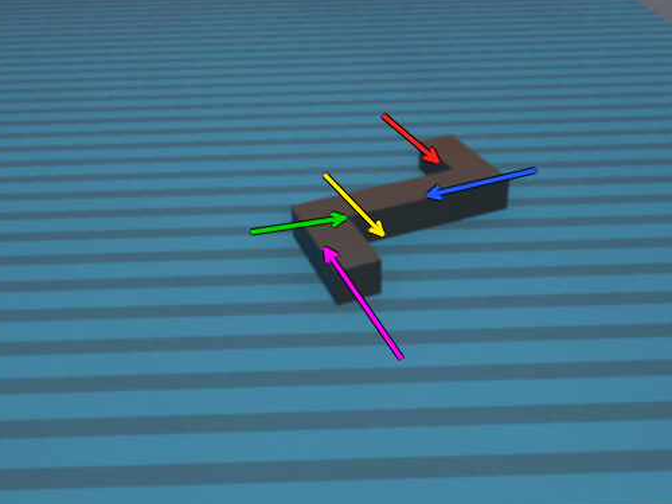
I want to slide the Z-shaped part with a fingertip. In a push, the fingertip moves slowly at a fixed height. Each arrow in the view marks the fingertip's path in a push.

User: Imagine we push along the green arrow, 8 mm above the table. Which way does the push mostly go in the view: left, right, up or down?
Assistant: right

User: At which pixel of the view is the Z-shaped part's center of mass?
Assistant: (403, 207)

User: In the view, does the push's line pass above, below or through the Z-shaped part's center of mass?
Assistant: Through it

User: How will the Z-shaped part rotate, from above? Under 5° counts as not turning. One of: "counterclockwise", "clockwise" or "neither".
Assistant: neither
